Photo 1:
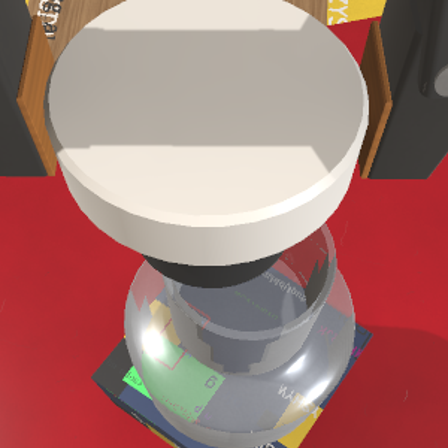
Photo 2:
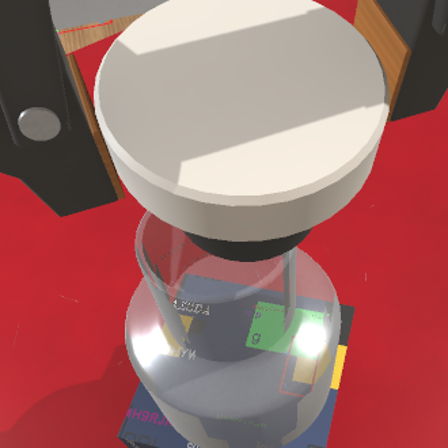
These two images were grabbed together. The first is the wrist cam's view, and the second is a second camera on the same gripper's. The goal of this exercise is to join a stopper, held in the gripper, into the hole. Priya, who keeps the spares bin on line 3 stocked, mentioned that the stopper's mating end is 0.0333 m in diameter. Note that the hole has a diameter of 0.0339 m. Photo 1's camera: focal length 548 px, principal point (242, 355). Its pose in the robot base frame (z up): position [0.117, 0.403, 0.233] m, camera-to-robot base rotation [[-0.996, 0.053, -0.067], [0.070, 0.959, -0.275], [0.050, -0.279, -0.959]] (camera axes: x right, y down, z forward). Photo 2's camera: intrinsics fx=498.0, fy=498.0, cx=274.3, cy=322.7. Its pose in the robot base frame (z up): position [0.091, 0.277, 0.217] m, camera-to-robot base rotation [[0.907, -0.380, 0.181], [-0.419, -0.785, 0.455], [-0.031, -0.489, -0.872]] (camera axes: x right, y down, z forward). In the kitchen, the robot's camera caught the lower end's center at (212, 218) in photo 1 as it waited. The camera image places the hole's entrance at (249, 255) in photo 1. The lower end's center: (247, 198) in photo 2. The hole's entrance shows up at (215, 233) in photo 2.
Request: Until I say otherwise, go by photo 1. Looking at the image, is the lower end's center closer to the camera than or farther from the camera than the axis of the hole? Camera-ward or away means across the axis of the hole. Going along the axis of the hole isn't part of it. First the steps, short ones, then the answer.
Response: Photo 1: lower end at (212, 218), hole at (249, 255)
Photo 2: lower end at (247, 198), hole at (215, 233)
Let g be the gap along the axis, d the offset away from photo 1's camera, and s the offset to the right in photo 1
s ≈ -7.9 mm
In photo 1 it looks 5.9 mm out along the axis: 0.45 g + 0.89 d + 0.07 s = 5.9
In photo 2 it looks 5.9 mm out along the axis: 0.65 g - 0.76 d - 0.07 s = 5.9
Solving: g = 10.5 mm, d = 1.9 mm
Final answer: farther
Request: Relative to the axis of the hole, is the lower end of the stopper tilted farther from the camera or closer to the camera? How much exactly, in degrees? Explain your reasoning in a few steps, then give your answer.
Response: If it were straight, the stopper would be seen about 30° from end-on
It's seen about 37° from end-on
Its upper end leans 37 - 30 = 7° farther from the camera, so its lower end points closer to the camera
Final answer: closer, 7°
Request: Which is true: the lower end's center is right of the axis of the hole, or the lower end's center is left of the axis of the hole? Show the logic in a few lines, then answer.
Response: Lower end at (212, 218), hole at (249, 255)
Gap along the axis ≈ 10.5 mm
Pushed straight in, it lands at (212, 244)
Its miss has a component of 37.6 px left
Scale that way ≈ 4.75 px/mm
Offset = 37.6 / 4.75 = 7.9 mm
Final answer: left
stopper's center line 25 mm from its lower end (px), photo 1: (208, 115)
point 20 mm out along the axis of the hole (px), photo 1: (256, 203)
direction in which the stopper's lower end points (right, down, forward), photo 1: [-0.03, 0.39, 0.92]
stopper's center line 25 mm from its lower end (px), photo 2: (244, 104)
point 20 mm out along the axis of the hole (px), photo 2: (201, 167)
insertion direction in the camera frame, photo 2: [0.03, 0.49, 0.87]
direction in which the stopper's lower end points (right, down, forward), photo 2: [-0.03, 0.39, 0.92]
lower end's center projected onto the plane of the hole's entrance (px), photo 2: (250, 230)
